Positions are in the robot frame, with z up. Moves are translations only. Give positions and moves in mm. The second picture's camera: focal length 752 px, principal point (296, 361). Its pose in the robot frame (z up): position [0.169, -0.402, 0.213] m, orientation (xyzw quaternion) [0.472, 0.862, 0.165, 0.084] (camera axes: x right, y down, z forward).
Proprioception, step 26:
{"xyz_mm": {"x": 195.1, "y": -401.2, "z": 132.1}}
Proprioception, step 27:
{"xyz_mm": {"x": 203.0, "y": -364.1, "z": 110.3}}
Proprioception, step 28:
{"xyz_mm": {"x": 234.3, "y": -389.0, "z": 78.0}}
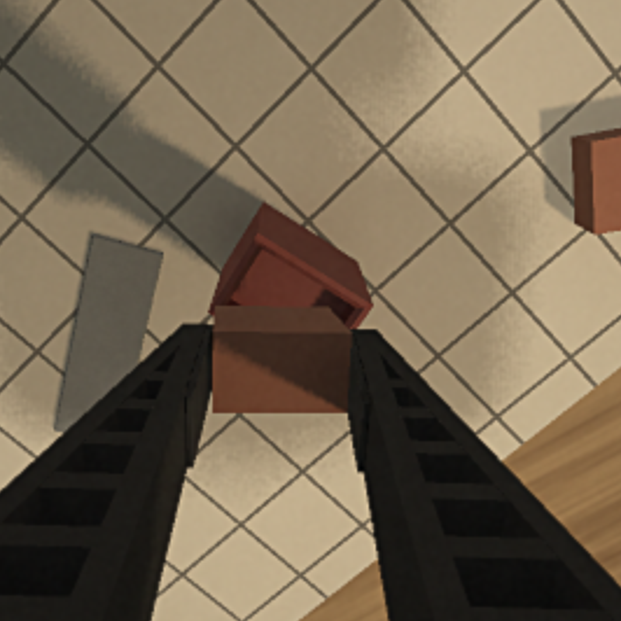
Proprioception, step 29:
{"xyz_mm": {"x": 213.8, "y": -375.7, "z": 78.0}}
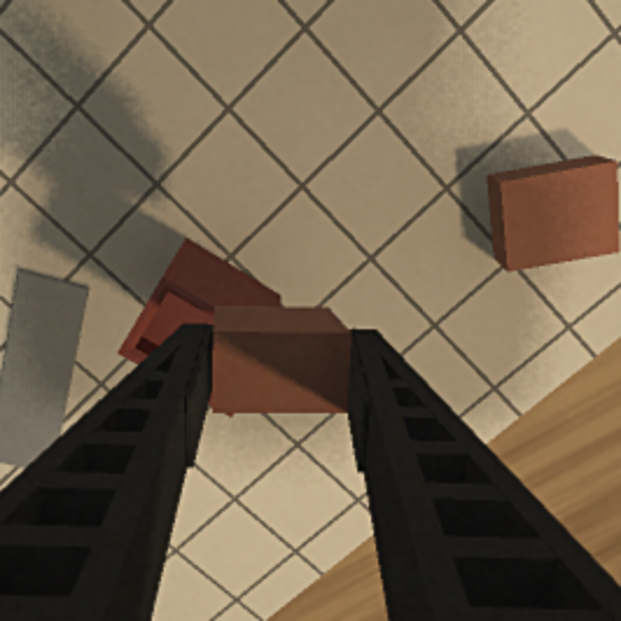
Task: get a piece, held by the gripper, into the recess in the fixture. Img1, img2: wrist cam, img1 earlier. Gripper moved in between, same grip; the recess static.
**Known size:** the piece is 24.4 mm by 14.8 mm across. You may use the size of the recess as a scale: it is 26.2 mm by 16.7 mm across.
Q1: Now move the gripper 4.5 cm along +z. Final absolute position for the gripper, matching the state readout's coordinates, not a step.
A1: {"x": 213.8, "y": -375.7, "z": 123.0}
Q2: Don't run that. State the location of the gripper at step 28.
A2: {"x": 234.3, "y": -389.0, "z": 78.0}
